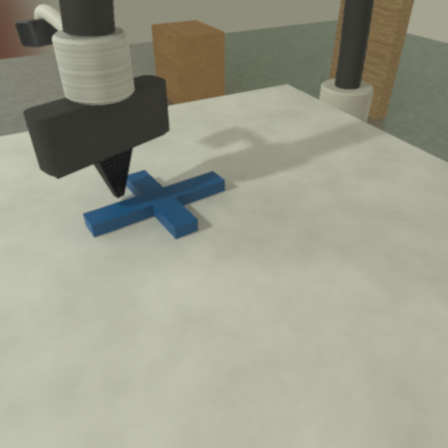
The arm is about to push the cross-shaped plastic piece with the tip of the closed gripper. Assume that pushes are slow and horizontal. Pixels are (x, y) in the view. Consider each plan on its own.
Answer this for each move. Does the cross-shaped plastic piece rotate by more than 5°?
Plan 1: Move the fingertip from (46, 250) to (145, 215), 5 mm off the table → Yes
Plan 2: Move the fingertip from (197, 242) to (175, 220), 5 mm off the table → No
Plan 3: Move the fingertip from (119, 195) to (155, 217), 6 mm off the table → Yes
